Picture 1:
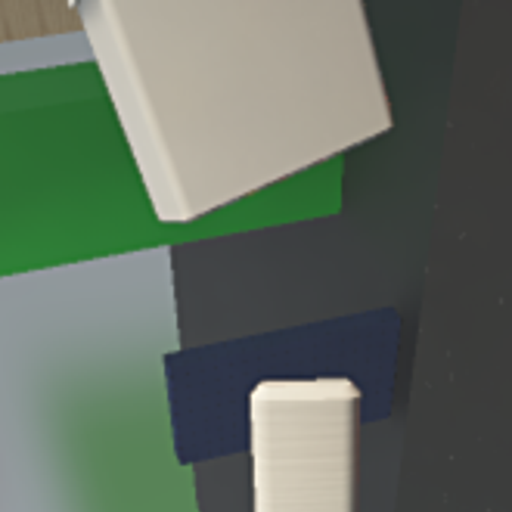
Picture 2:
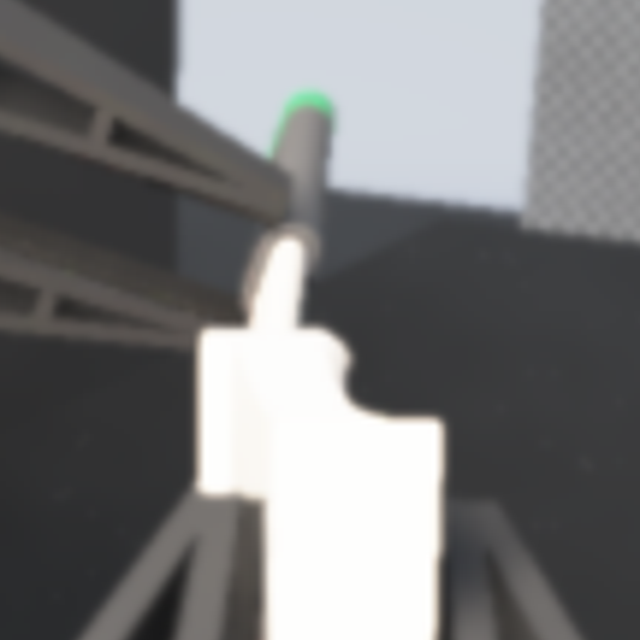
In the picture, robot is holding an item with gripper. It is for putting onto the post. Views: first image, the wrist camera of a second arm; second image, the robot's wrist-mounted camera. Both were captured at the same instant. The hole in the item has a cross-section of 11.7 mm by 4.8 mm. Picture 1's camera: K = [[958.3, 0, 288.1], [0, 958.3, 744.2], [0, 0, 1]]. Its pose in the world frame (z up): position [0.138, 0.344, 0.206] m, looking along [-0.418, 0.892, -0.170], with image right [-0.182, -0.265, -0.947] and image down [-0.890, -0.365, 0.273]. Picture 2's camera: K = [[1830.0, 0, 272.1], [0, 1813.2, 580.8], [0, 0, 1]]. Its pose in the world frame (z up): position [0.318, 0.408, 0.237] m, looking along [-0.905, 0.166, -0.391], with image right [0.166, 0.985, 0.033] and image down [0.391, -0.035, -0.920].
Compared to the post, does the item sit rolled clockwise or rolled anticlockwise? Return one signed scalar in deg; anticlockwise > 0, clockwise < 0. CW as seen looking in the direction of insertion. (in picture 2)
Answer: 18
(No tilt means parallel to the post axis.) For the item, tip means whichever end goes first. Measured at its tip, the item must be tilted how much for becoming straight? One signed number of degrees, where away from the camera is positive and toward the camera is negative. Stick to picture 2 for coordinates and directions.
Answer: -18°
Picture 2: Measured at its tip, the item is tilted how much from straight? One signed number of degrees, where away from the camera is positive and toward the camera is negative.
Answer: +18°
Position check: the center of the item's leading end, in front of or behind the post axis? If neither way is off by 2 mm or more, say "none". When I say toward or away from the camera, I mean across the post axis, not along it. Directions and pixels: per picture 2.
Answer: in front
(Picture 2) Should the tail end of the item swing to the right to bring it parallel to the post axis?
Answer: no
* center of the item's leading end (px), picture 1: (272, 178)
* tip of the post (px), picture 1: (305, 383)
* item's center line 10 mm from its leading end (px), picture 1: (229, 45)
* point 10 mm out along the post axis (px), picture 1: (304, 272)
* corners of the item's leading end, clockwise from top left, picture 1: (159, 222), (347, 137), (398, 127), (186, 224)
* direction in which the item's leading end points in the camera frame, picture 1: [0.34, 0.77, 0.54]
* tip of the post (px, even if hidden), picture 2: (264, 385)
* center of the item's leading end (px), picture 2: (264, 429)
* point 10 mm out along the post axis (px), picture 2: (259, 422)
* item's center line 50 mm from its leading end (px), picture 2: (298, 505)
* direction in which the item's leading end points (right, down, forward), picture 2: [-0.05, -0.19, 0.98]
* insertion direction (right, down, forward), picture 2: [0.05, -0.48, 0.88]
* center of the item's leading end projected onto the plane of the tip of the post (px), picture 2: (273, 364)
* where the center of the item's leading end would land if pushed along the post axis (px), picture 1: (278, 384)
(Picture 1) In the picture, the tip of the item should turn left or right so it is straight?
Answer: left
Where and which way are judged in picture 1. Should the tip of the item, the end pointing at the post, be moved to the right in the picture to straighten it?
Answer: No
